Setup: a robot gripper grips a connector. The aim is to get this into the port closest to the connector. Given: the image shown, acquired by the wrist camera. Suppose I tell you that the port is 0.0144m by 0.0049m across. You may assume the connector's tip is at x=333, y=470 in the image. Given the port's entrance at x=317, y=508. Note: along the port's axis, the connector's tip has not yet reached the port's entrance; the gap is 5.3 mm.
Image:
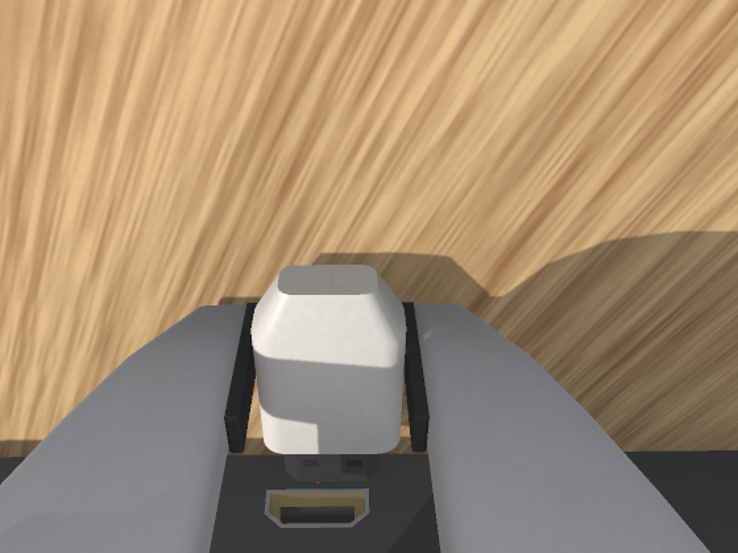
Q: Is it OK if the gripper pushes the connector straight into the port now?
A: No. Swing the connector's rear end 7° towards the camera, pivoting on its tip. Move the connector 2.8 mm left and 2.9 mm towards the camera. Then push it straight in.
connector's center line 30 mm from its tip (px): x=328, y=311
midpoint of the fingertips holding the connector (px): x=330, y=318
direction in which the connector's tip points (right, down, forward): [0.01, 0.82, 0.57]
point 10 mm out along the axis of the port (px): x=313, y=471
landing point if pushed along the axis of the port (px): x=334, y=488
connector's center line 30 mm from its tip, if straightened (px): x=325, y=330
